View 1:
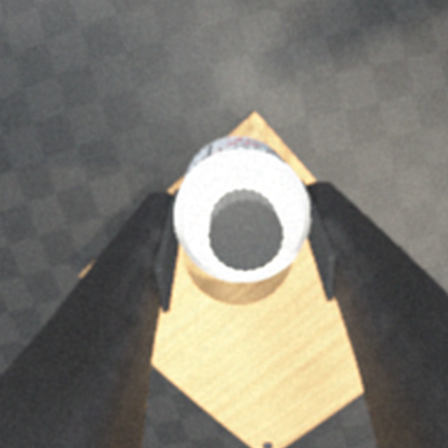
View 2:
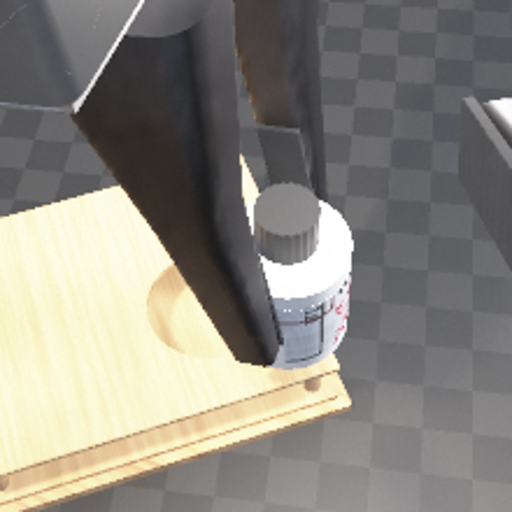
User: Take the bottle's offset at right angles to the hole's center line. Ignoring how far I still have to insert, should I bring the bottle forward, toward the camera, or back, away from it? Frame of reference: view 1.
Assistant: I should bring it back.

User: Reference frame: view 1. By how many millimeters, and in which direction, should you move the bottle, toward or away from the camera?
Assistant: 23 mm away from the camera
